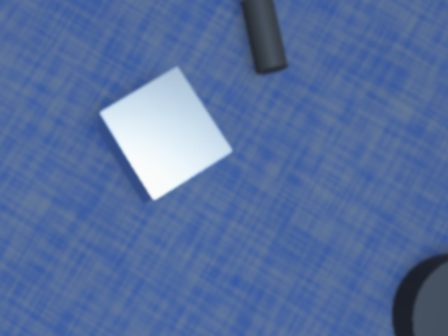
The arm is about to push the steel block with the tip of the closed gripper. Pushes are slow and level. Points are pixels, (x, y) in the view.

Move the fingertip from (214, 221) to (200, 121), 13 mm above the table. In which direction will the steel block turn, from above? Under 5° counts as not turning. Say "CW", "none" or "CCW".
CCW
